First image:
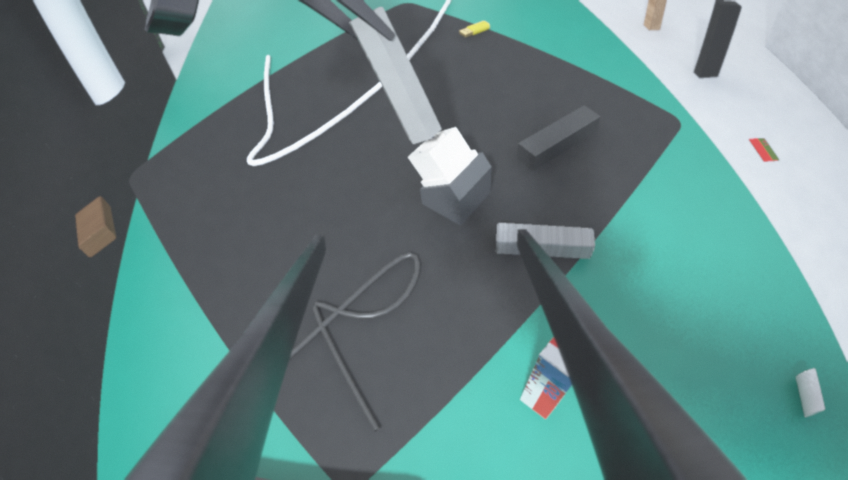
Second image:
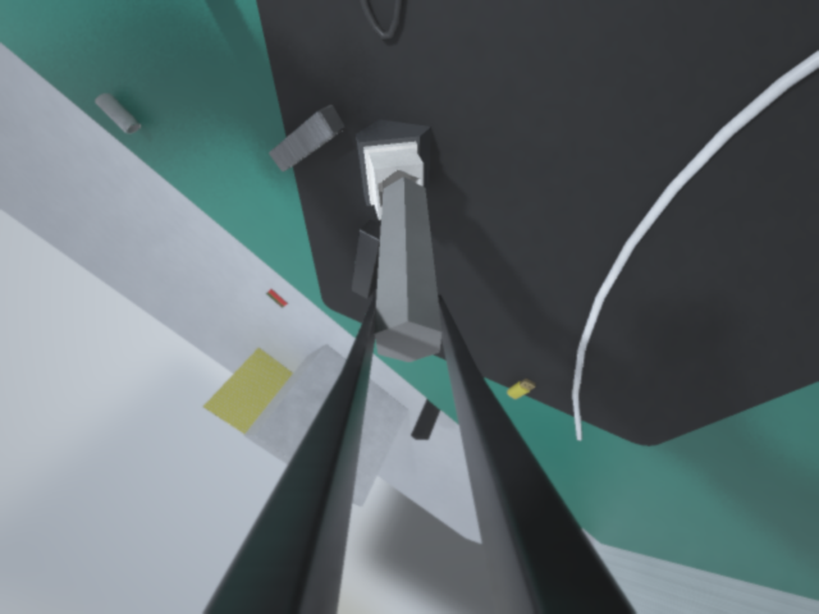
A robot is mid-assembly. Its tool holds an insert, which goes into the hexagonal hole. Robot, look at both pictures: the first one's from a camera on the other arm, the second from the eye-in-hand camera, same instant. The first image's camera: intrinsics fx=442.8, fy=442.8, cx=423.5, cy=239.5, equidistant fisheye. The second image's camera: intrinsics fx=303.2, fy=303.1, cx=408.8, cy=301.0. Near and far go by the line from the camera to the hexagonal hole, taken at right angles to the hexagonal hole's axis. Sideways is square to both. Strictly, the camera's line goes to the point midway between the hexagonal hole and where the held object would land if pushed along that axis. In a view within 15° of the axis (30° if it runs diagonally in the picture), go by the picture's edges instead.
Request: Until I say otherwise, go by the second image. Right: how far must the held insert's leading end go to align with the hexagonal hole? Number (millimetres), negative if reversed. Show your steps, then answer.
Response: Leading end at (404, 199), hexagonal hole at (399, 193)
Gap along the axis ≈ 7.5 mm
Pushed straight in, it lands at (401, 192)
Its miss has a component of 1.9 px right
Scale that way ≈ 1.74 px/mm
Offset = 1.9 / 1.74 = 1.1 mm
Final answer: -1.1
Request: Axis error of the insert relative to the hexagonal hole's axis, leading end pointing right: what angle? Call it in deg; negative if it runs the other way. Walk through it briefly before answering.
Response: Leading end at (404, 199)
50 mm back along its center line: (406, 258)
If it were straight, that would be at (427, 253)
The difference has a component of 21.4 px left
At about 2.2 px/mm, that's 21.4 / 2.2 = 9.7 mm
Its rear end leans asin(9.7 / 50) = 11° that way, so its leading end points right
Final answer: 11
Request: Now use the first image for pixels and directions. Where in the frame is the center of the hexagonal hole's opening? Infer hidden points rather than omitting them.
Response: (431, 142)
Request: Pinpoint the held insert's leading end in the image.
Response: (425, 134)
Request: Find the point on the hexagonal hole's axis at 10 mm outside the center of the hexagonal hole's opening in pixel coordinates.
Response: (424, 131)
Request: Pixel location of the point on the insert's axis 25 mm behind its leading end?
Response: (410, 104)
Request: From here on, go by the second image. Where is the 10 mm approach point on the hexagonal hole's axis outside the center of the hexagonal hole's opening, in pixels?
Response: (403, 201)
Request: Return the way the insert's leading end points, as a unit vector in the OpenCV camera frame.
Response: [-0.03, -0.76, 0.65]
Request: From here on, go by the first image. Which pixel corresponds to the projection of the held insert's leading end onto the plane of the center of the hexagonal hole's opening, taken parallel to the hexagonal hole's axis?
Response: (430, 142)
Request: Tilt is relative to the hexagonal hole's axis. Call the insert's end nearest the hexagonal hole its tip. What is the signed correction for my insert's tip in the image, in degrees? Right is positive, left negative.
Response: 8°
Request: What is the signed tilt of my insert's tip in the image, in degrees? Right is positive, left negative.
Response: -8°
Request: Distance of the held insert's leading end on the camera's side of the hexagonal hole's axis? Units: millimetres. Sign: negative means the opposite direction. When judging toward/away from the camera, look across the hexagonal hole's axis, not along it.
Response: -1.0
